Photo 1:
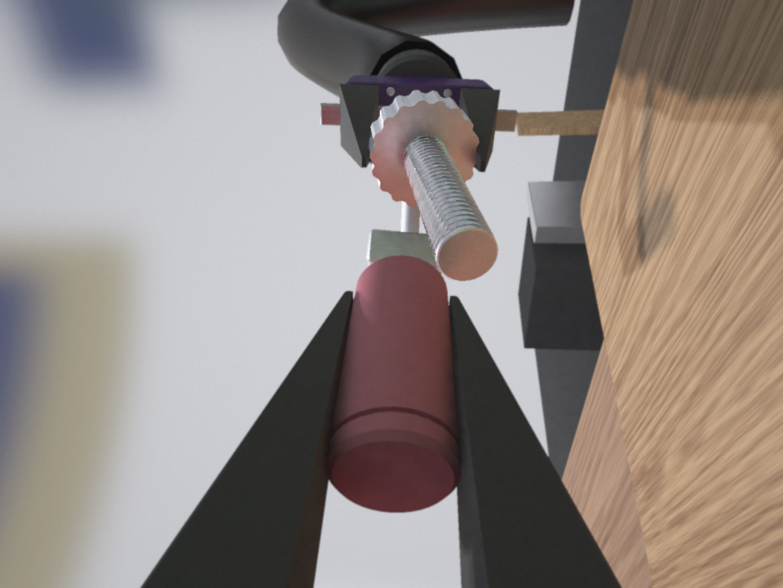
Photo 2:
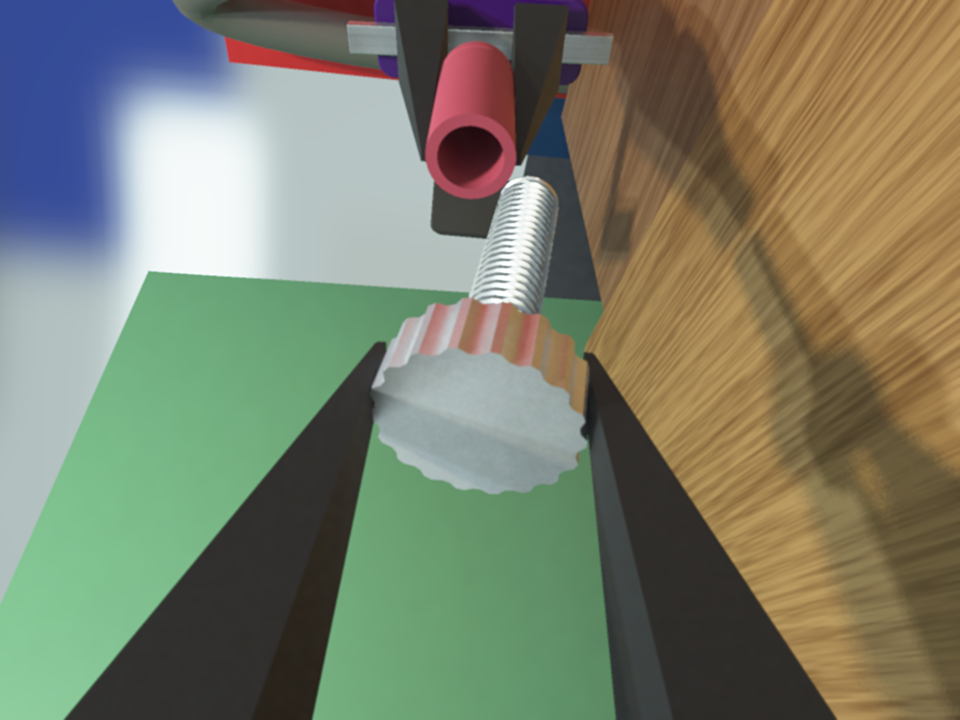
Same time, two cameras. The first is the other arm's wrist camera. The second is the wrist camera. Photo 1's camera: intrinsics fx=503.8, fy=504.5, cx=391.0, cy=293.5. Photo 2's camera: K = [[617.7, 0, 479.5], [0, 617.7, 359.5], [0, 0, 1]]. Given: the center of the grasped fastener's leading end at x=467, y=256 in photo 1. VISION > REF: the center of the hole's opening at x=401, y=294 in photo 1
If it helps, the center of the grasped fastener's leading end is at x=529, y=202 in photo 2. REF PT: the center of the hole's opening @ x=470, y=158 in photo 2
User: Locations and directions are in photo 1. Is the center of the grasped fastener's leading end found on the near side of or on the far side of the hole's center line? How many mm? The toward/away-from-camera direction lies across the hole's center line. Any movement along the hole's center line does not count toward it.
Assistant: 10.2 mm to the near side

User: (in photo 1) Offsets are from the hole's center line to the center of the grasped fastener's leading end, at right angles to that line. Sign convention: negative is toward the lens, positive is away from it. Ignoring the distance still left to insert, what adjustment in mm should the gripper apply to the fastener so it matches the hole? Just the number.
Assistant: 10.2

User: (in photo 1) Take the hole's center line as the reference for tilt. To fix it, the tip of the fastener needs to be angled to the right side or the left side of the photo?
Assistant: It needs to be angled to the left side.

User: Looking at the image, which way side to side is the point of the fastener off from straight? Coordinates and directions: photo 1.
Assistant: Right
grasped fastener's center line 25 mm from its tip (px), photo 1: x=451, y=217
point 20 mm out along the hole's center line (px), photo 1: x=403, y=259
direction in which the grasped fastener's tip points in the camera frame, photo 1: [0.11, 0.59, -0.80]
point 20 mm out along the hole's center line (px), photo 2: x=467, y=190
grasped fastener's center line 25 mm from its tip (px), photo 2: x=518, y=245
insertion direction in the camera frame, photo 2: [0.03, -0.71, 0.71]
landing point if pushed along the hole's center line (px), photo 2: x=528, y=196
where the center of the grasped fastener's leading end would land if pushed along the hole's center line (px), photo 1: x=468, y=263
